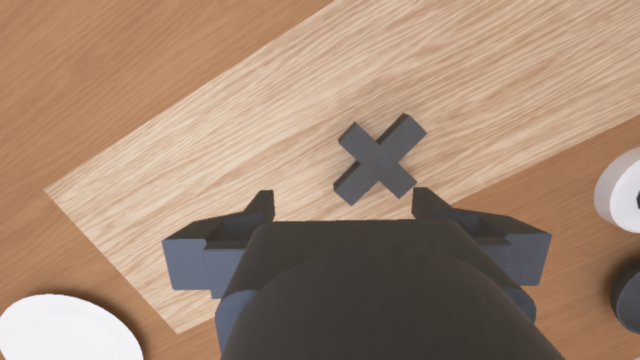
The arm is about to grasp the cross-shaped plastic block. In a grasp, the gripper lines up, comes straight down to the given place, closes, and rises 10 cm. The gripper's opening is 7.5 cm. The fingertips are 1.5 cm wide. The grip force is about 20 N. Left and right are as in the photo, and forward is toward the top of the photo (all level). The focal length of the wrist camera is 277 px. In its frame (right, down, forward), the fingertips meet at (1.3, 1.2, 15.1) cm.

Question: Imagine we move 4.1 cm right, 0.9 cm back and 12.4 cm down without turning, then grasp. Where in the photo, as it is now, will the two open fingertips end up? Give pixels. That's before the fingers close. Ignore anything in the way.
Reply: (337, 161) and (414, 159)

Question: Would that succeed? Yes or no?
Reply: Yes

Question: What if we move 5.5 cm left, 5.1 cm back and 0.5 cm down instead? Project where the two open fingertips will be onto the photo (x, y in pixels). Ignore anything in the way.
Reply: (191, 275) and (311, 273)

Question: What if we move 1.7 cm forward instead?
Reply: (272, 172) and (415, 170)

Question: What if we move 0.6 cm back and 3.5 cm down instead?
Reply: (283, 189) and (395, 187)

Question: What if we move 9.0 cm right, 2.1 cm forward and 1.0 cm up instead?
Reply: (454, 172) and (611, 169)

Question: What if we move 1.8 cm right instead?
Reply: (306, 202) and (444, 200)

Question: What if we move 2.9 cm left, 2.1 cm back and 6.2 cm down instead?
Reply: (251, 196) and (347, 194)

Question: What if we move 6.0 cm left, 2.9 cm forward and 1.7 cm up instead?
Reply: (135, 158) and (298, 155)
